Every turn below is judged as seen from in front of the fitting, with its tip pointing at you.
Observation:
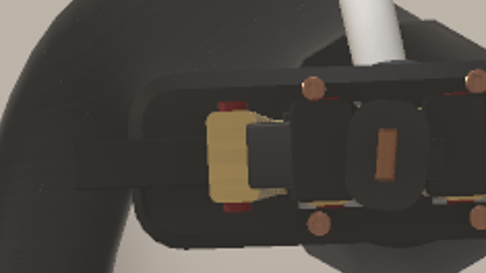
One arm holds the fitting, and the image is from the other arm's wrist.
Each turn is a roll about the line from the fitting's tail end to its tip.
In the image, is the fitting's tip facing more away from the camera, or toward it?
toward
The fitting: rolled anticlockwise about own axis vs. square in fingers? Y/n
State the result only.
no
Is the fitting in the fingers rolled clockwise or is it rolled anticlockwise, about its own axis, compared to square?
clockwise
